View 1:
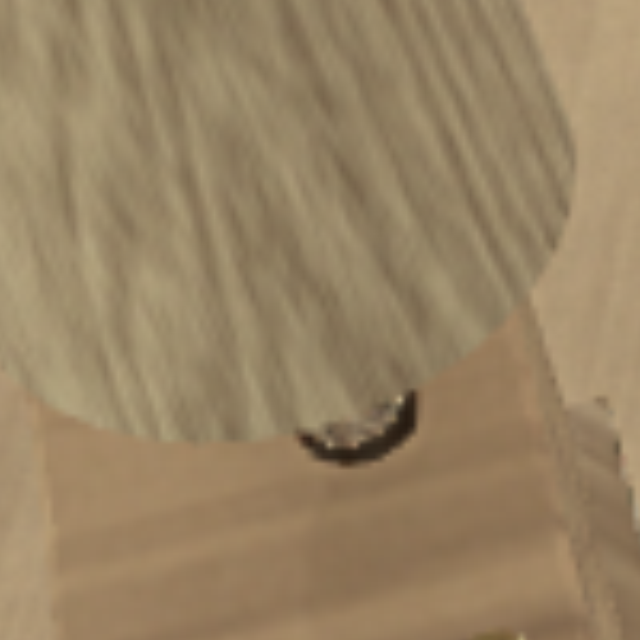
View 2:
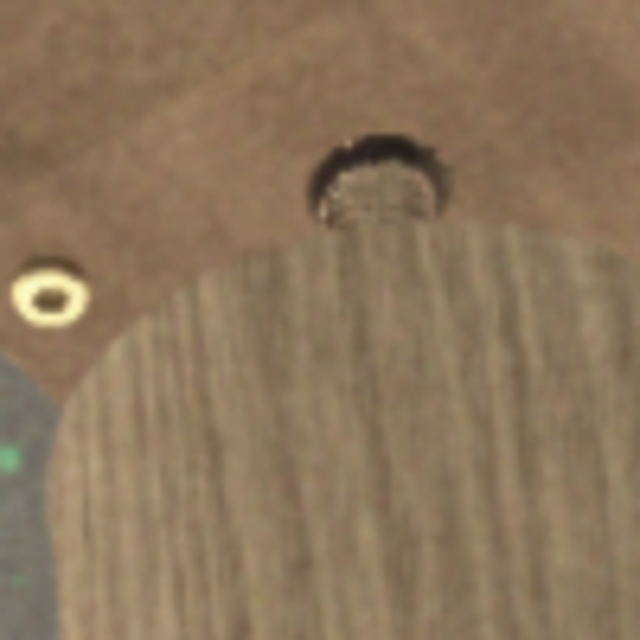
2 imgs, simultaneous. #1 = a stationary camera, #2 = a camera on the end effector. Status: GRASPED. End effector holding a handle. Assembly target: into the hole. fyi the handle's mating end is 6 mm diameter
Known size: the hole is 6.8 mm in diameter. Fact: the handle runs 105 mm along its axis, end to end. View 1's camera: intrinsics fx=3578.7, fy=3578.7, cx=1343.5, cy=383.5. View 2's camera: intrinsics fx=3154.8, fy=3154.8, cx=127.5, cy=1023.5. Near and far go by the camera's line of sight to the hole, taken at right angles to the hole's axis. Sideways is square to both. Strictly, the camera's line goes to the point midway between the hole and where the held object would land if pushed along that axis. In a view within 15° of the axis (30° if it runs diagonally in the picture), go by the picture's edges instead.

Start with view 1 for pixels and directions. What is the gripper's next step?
It's lined up and straight, so slide it straight in.
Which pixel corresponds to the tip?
[351, 408]
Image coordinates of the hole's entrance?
[358, 415]
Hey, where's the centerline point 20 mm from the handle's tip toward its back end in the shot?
[264, 186]
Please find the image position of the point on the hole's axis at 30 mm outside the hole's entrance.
[222, 70]
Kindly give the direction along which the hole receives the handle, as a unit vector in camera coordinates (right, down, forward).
[0.02, 0.61, 0.79]
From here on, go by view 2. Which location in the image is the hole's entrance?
[379, 191]
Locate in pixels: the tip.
[378, 203]
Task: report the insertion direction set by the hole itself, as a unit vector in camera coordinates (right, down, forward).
[-0.02, -0.84, 0.54]
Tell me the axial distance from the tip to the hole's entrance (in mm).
0.6
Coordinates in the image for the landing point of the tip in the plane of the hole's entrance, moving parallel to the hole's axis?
[378, 195]
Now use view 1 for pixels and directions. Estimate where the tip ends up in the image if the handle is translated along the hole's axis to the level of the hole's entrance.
[354, 414]
